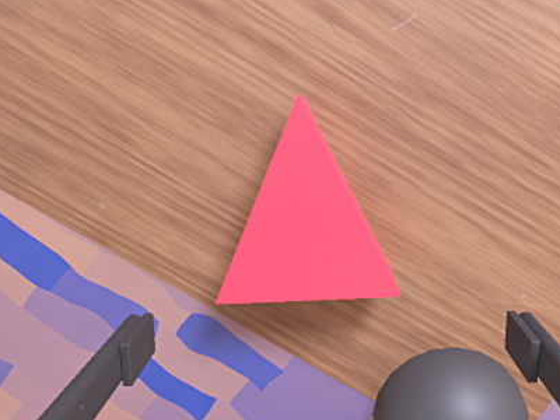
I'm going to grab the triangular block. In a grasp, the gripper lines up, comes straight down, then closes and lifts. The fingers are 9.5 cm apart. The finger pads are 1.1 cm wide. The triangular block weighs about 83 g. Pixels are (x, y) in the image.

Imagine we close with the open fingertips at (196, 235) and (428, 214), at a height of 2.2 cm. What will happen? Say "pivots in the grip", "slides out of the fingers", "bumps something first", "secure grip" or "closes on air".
secure grip
